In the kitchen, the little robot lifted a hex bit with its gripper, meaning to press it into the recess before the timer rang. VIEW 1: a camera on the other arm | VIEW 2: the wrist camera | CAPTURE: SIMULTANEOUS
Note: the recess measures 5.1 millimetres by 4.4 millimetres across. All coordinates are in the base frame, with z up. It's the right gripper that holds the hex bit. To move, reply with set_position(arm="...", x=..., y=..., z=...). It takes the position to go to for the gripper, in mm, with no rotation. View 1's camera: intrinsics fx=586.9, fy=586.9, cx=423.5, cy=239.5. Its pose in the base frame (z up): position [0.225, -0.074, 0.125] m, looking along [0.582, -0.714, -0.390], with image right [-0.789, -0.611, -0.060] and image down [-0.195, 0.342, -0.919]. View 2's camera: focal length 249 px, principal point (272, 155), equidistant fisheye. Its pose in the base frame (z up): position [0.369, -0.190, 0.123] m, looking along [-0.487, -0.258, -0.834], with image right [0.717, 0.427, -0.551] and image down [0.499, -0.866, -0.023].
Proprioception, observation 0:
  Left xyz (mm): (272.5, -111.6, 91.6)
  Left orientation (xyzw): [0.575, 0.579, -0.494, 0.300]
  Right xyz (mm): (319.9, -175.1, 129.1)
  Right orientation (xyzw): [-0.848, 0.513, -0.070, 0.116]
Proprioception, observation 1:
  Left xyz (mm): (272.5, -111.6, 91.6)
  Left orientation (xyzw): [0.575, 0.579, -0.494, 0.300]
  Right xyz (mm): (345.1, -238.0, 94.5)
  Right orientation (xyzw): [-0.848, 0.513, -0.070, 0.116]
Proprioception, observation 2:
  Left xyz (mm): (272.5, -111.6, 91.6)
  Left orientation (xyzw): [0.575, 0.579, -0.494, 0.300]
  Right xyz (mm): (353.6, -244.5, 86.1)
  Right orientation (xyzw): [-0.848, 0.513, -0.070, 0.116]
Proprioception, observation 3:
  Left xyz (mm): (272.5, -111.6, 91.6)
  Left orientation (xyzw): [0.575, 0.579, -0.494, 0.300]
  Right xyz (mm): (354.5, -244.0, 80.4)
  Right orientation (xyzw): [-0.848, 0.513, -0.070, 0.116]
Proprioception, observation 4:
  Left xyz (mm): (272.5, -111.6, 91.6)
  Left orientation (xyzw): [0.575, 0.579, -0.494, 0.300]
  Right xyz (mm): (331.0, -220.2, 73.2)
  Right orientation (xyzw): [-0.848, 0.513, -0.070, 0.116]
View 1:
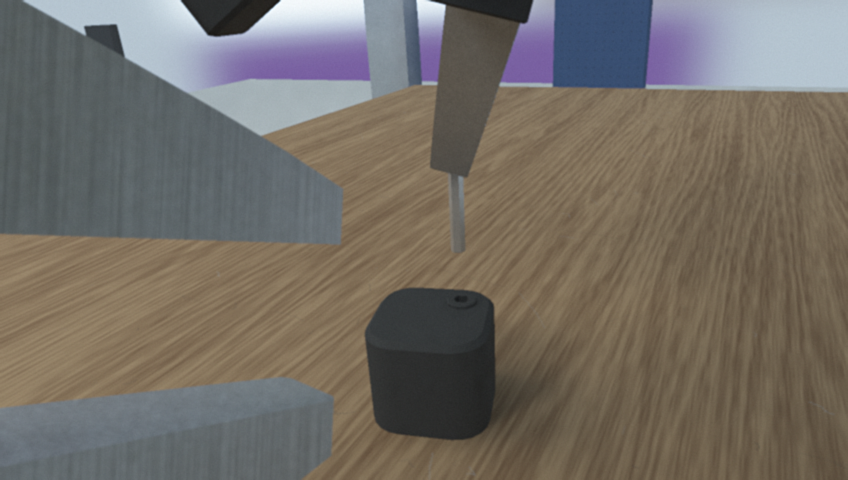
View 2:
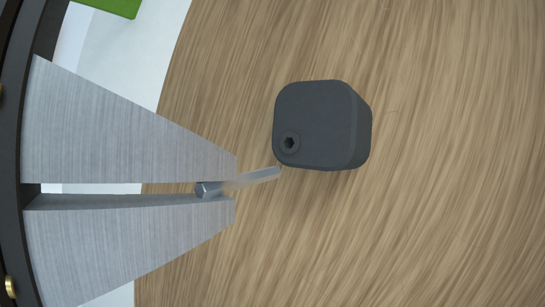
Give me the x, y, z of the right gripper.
(331.0, -220.2, 73.2)
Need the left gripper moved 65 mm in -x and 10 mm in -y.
set_position(arm="left", x=207.5, y=-121.6, z=91.6)
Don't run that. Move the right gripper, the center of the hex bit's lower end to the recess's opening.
set_position(arm="right", x=323.9, y=-211.1, z=61.8)
